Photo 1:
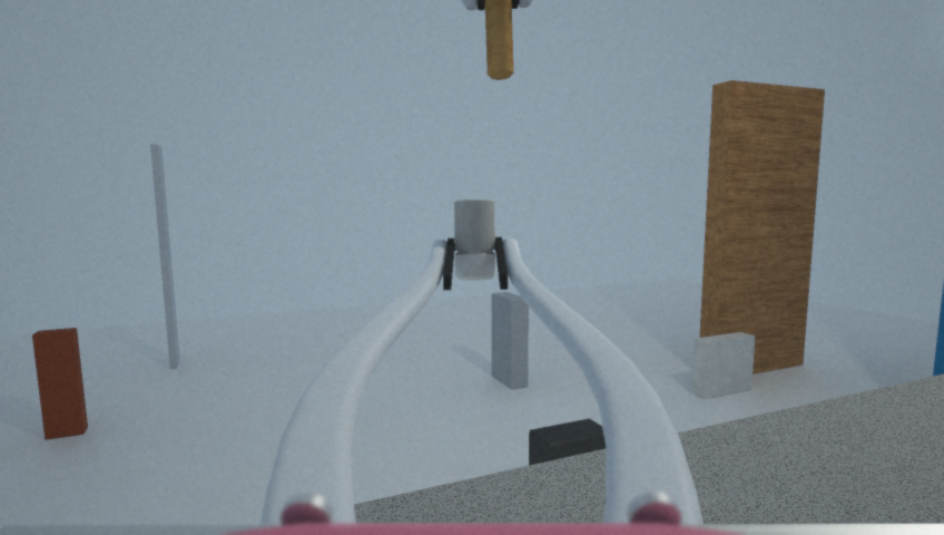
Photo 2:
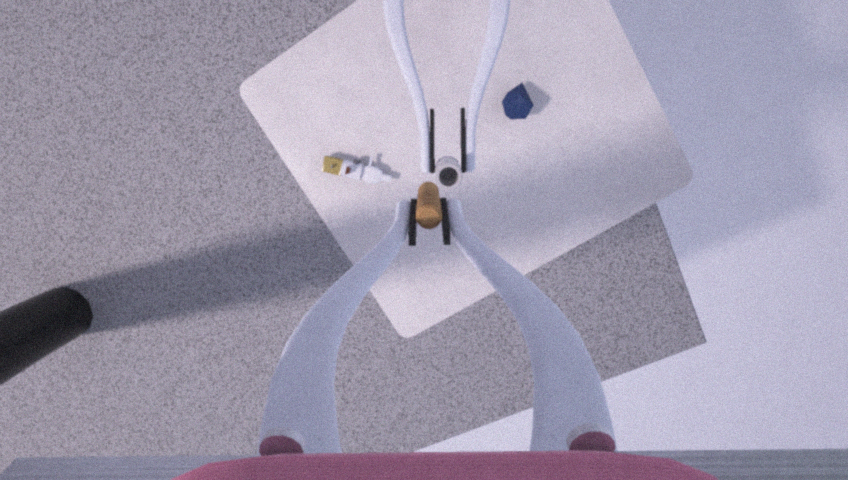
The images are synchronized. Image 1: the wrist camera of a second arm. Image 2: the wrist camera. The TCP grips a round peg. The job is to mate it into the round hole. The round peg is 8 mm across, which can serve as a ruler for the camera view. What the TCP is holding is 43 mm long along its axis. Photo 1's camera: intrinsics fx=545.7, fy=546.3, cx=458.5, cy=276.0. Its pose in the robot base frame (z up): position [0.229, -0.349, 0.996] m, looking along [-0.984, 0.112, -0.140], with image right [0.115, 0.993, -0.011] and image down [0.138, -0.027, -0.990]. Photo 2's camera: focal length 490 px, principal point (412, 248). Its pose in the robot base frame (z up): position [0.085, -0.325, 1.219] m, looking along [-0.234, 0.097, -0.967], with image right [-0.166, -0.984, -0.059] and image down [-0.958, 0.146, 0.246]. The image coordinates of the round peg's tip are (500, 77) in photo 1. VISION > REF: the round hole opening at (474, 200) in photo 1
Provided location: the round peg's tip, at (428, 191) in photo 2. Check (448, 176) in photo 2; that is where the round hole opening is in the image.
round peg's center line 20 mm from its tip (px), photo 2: (428, 202)
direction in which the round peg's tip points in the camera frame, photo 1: [0.04, 1.00, 0.09]
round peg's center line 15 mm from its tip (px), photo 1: (498, 25)
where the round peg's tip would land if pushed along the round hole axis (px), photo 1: (501, 200)
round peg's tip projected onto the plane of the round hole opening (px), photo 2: (429, 174)
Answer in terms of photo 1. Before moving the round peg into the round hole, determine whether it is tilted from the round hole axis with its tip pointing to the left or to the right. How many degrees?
1° right
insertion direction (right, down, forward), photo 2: [0.05, -0.32, 0.95]
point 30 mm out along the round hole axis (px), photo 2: (450, 190)
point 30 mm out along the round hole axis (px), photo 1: (472, 101)
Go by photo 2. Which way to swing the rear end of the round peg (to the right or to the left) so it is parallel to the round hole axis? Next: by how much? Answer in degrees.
1° left
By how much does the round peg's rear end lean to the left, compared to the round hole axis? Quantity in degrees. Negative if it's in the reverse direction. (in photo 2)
-1
